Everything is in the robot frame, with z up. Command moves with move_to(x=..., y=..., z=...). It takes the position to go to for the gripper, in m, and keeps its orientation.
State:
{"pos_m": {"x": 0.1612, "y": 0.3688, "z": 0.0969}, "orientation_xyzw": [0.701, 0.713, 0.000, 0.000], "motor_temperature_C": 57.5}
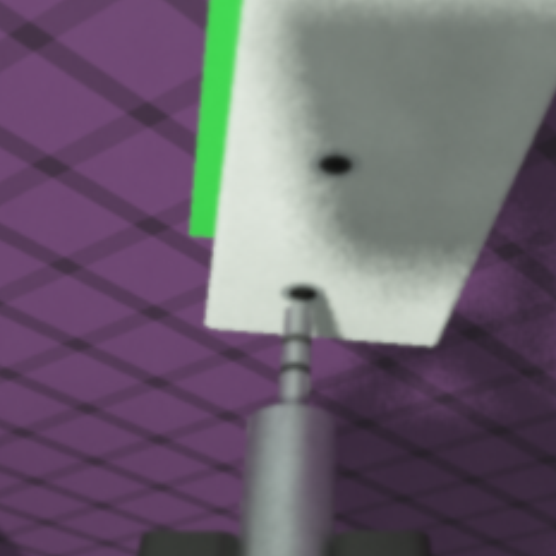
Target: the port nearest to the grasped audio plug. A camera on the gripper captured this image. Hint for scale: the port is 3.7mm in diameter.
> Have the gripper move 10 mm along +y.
move_to(x=0.1612, y=0.3788, z=0.0969)

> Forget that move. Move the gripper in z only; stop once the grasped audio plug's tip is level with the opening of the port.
move_to(x=0.1612, y=0.3688, z=0.0912)
